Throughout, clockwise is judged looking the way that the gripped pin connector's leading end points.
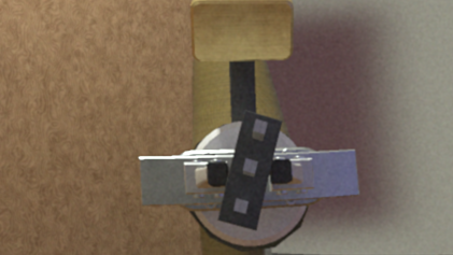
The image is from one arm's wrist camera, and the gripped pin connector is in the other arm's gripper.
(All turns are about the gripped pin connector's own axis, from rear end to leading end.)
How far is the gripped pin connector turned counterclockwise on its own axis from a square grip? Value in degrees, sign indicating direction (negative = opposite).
18
